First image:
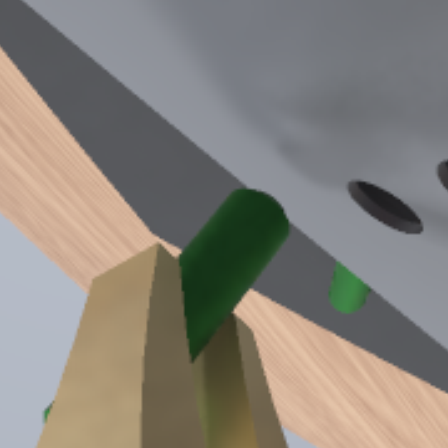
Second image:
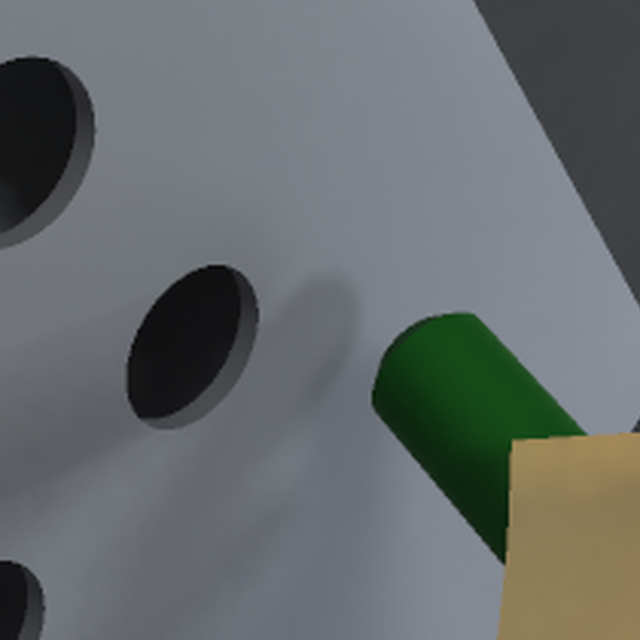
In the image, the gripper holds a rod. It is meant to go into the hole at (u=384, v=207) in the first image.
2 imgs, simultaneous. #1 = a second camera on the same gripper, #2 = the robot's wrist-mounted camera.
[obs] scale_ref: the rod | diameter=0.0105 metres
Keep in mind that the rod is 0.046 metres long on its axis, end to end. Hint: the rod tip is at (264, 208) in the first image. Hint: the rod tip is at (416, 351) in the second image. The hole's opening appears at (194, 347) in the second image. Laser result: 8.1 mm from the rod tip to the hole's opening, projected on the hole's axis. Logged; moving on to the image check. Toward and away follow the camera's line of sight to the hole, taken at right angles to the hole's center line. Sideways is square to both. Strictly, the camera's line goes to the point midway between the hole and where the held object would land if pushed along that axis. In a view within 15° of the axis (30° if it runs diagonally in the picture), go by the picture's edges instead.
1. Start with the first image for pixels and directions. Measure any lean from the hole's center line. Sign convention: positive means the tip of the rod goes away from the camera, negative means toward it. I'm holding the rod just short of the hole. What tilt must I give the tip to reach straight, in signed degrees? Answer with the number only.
-19
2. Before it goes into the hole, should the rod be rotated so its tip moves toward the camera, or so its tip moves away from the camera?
It should be rotated so its tip moves toward the camera.
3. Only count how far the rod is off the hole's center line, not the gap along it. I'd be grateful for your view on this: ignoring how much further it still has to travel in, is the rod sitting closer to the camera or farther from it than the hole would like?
farther
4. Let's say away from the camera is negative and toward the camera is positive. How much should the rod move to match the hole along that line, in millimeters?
+6.1 mm
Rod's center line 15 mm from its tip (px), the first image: (207, 280)
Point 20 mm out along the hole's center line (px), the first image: (305, 325)
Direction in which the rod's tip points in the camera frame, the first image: [0.59, -0.55, 0.59]
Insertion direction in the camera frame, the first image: [0.60, -0.73, 0.32]
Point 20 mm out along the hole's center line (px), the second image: (400, 460)
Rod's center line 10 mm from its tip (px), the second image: (495, 441)
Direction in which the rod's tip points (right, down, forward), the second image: [-0.60, -0.55, 0.58]
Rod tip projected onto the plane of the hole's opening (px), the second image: (339, 313)
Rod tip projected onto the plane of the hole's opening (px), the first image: (295, 164)
